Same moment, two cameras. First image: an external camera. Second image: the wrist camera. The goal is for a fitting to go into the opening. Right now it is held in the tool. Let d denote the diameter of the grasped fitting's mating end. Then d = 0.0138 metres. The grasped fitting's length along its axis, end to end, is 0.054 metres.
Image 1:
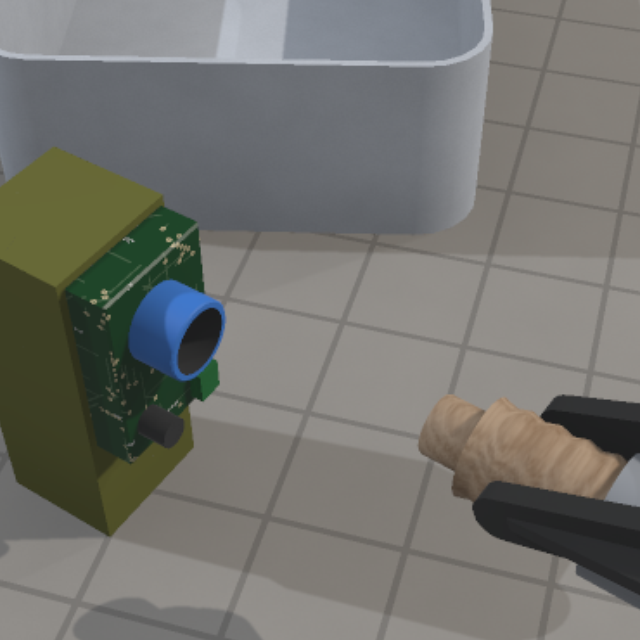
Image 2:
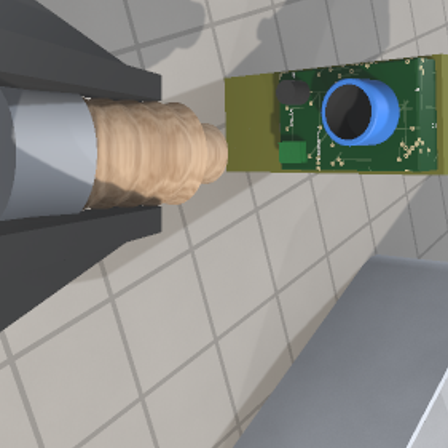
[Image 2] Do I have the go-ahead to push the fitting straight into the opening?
Not yet. Shift the fitting 9.9 mm toward the top of the picture and 2.7 mm to the near side. Then push it straight in.
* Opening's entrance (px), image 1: (200, 341)
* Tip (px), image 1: (435, 423)
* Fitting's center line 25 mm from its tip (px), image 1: (543, 480)
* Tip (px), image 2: (207, 153)
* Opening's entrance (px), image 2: (347, 112)
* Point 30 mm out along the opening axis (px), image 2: (279, 110)
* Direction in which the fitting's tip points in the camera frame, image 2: [0.69, 0.00, 0.73]
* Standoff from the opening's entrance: 52.4 mm
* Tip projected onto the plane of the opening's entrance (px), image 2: (340, 147)
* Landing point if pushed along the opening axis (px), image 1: (228, 323)
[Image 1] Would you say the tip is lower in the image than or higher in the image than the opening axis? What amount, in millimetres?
Higher, 6.2 mm
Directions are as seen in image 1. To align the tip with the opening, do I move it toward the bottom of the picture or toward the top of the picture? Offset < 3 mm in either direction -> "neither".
Down
